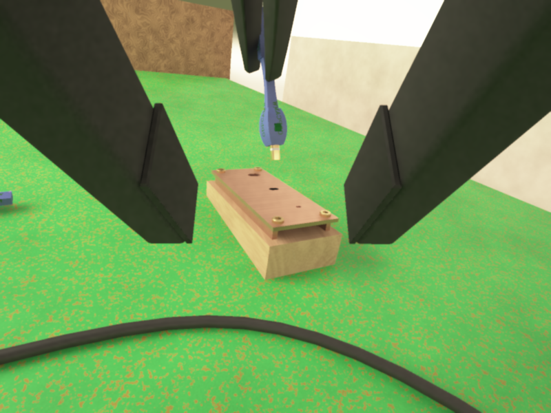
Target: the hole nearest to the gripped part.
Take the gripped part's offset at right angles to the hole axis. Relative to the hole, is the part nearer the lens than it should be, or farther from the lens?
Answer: Nearer

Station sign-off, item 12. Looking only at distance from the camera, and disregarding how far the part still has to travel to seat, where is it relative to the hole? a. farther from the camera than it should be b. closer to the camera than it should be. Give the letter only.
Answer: b

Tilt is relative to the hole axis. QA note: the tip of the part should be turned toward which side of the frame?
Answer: Left

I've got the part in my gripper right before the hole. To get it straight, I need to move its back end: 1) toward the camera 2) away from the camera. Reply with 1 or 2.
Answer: 1
